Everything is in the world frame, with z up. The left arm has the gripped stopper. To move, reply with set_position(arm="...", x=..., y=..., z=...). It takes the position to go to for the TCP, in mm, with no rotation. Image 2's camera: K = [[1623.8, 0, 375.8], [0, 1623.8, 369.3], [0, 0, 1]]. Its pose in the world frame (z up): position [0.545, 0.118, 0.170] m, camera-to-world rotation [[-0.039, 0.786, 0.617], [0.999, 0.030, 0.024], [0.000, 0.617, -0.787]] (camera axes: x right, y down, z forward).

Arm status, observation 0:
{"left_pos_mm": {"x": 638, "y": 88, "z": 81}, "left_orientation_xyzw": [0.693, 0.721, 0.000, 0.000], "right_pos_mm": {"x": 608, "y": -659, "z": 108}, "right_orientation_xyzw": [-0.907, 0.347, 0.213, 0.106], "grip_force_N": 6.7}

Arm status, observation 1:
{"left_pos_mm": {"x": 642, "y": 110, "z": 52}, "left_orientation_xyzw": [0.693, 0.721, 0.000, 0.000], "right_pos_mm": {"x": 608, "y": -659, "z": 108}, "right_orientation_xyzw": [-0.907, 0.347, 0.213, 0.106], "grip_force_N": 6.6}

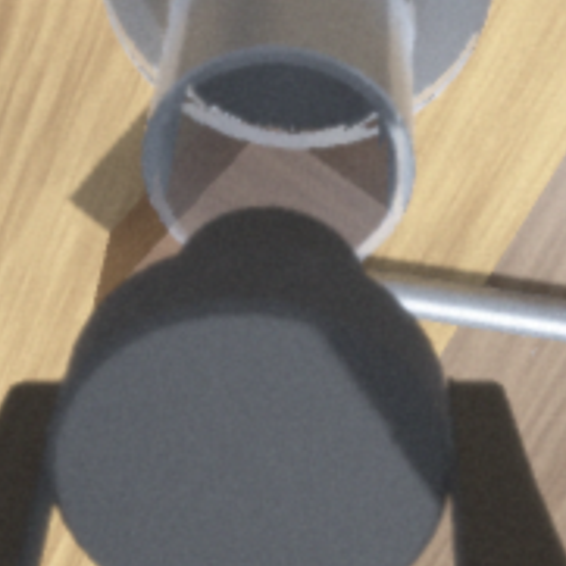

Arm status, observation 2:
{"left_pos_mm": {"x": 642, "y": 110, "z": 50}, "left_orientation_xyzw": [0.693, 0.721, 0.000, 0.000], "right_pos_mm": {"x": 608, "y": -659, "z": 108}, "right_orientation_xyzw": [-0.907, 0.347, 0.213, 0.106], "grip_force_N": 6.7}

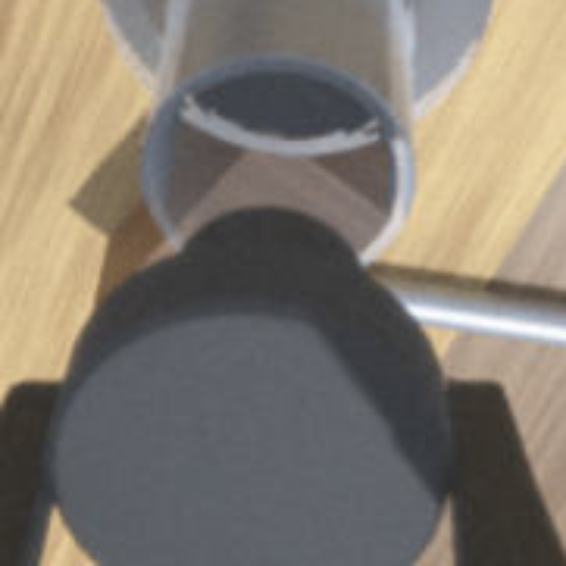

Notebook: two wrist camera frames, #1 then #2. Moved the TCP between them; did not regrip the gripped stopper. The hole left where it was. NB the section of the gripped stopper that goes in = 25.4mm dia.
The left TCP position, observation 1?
{"x": 642, "y": 110, "z": 52}

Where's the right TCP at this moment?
{"x": 608, "y": -659, "z": 108}

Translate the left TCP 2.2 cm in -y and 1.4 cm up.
set_position(arm="left", x=642, y=88, z=64)
